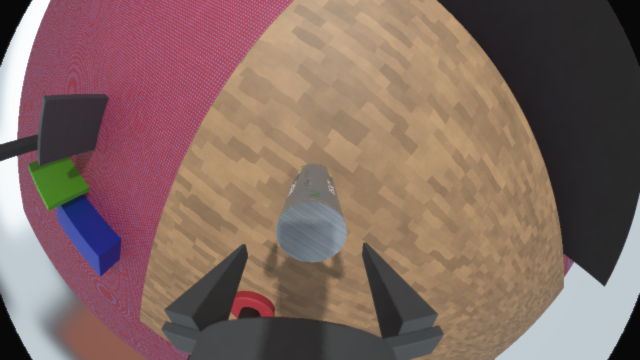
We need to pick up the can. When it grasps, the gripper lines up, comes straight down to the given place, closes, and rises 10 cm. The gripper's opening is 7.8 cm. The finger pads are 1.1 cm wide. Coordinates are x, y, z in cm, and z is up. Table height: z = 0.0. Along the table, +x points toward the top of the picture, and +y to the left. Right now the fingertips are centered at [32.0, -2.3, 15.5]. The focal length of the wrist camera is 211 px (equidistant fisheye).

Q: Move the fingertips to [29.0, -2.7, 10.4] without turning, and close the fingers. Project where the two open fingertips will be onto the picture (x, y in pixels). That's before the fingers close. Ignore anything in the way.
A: [271, 246] and [353, 244]

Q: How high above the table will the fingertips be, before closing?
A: 10.4 cm

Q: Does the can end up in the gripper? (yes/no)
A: no
